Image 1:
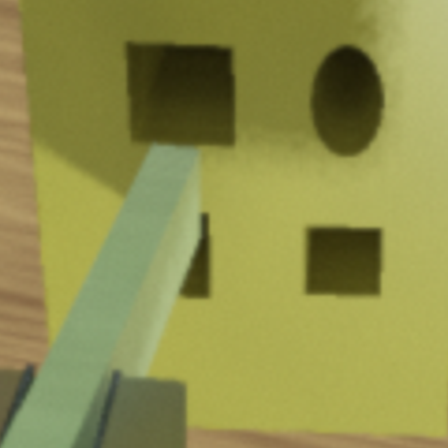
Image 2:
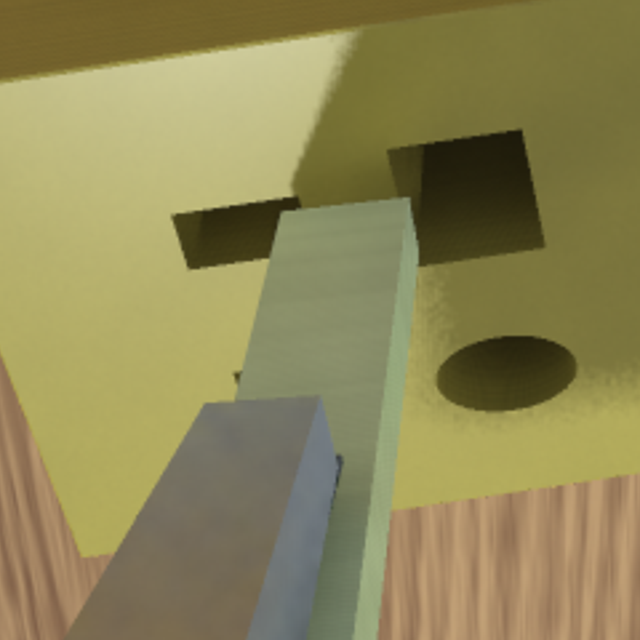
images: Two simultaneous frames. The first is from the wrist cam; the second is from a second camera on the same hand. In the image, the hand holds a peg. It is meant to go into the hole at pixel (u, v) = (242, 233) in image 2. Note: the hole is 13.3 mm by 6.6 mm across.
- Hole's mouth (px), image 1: (186, 255)
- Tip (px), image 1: (176, 191)
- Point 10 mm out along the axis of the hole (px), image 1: (178, 289)
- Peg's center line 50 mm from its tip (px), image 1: (91, 385)
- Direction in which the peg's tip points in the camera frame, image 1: [0.05, -0.52, 0.85]
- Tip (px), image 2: (350, 232)
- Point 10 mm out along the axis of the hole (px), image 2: (232, 281)
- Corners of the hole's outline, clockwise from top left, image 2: (170, 214), (298, 195), (314, 251), (188, 270)
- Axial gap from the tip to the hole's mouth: 4.3 mm
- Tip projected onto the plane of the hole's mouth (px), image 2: (353, 212)
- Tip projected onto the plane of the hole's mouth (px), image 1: (180, 178)

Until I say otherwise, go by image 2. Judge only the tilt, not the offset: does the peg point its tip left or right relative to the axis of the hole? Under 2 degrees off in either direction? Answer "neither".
neither

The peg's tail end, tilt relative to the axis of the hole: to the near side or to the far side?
Near side

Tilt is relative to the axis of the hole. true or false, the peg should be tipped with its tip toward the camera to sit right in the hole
true

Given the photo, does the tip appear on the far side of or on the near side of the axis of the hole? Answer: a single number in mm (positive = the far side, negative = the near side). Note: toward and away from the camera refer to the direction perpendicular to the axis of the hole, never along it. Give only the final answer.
-4.9

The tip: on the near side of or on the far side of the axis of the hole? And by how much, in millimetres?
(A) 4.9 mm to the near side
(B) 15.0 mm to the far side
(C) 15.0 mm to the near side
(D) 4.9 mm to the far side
A

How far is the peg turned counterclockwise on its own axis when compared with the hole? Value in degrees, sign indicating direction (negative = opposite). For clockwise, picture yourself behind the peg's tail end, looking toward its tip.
-2

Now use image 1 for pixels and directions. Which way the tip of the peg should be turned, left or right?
It should be turned to the left.

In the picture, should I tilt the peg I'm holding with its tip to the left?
Yes
